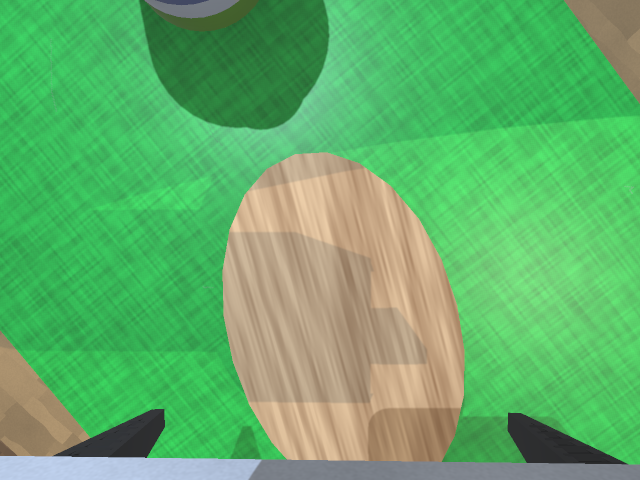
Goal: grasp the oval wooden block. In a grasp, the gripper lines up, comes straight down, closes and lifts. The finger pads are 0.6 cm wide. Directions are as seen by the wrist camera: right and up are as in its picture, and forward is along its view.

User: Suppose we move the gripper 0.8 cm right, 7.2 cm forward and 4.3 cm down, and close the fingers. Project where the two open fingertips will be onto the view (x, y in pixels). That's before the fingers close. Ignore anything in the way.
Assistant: (236, 448) and (459, 451)

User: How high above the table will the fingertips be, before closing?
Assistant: 1.5 cm

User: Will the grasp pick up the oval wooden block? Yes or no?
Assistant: No
